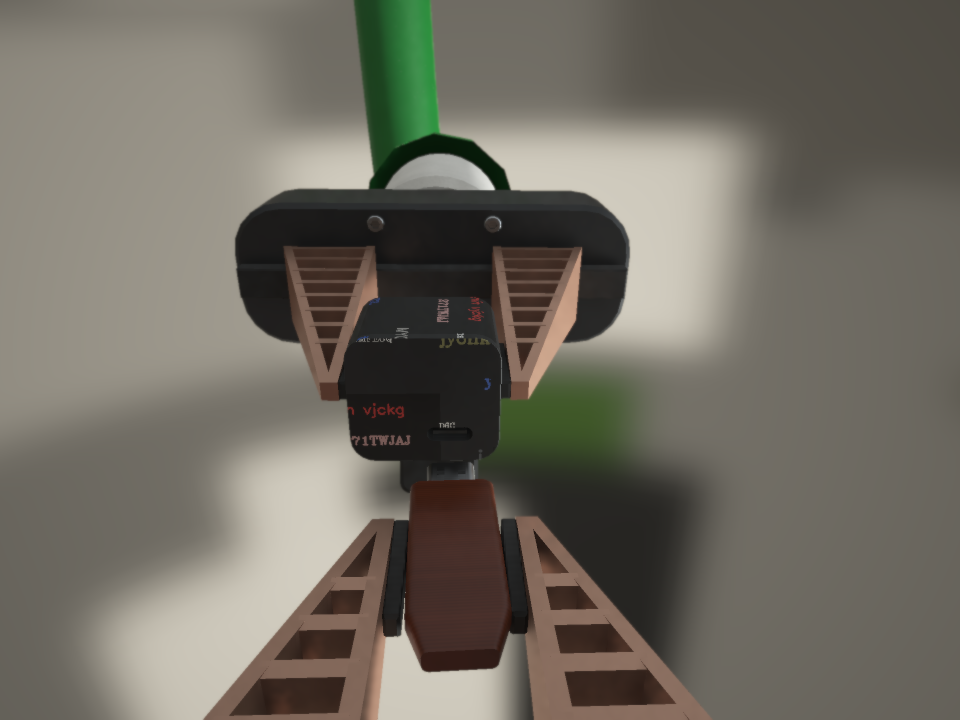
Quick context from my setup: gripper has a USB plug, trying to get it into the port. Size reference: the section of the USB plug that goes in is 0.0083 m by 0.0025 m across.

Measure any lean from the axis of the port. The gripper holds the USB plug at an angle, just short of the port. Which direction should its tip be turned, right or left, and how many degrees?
Right, 2 degrees
